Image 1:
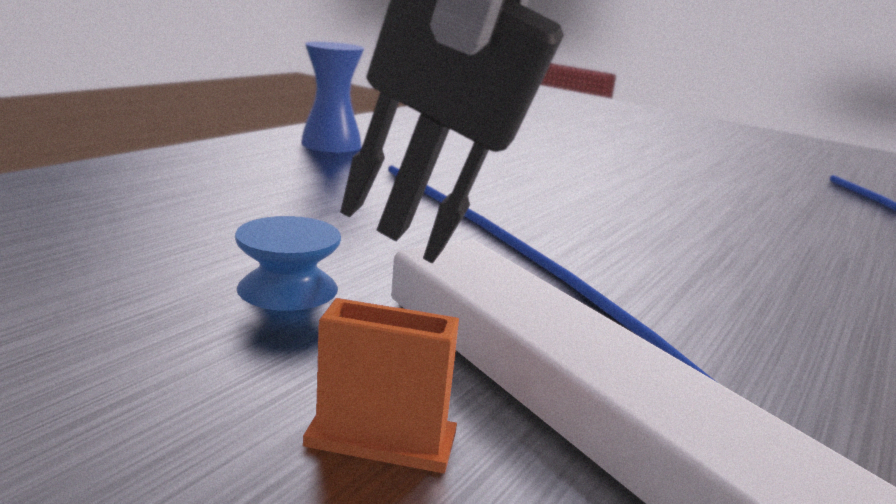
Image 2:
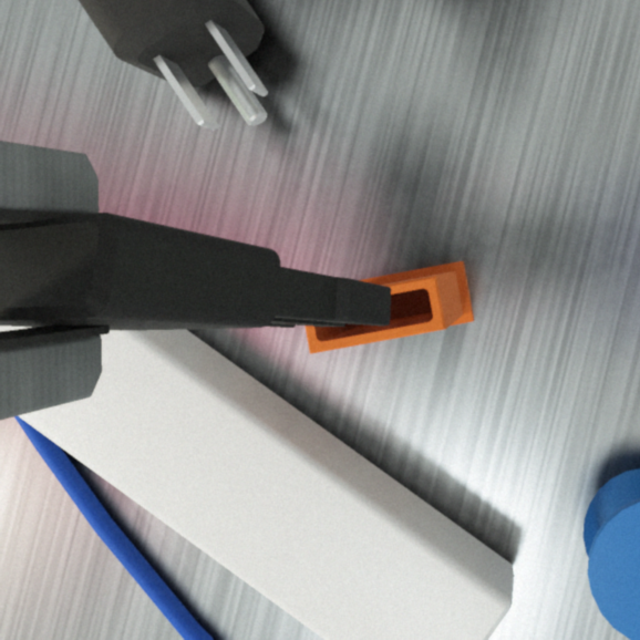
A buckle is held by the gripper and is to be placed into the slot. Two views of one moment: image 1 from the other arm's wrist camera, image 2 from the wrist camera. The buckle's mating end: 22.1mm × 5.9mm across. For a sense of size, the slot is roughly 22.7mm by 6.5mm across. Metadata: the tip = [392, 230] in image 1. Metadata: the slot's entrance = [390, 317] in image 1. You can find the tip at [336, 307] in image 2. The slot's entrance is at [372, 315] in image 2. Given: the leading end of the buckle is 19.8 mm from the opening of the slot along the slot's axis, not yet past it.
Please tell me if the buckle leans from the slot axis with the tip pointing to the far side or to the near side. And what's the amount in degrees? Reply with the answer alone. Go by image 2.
16° to the near side
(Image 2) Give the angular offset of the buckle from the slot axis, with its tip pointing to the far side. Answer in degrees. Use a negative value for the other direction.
-16
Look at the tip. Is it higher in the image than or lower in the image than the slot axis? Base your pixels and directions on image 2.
higher
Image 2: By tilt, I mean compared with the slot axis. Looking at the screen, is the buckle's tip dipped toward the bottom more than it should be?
Yes
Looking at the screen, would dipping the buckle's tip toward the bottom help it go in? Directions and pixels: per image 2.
No
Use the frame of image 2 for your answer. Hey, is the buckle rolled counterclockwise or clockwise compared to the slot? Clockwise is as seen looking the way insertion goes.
clockwise
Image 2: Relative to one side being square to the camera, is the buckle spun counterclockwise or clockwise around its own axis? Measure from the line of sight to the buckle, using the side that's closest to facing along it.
counterclockwise
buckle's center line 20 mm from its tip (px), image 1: [427, 142]
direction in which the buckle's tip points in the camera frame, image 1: [-0.34, 0.74, 0.58]
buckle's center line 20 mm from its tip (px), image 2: [237, 296]
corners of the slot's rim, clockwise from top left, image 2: [311, 309], [427, 287], [434, 321], [317, 342]
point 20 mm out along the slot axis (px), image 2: [338, 328]
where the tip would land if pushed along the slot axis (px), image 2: [370, 298]
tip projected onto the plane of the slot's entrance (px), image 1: [385, 324]
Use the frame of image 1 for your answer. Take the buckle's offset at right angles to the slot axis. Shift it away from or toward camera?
Away
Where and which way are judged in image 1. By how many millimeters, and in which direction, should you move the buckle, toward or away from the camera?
3.1 mm away from the camera
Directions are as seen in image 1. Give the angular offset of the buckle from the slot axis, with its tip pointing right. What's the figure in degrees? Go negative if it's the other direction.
-14
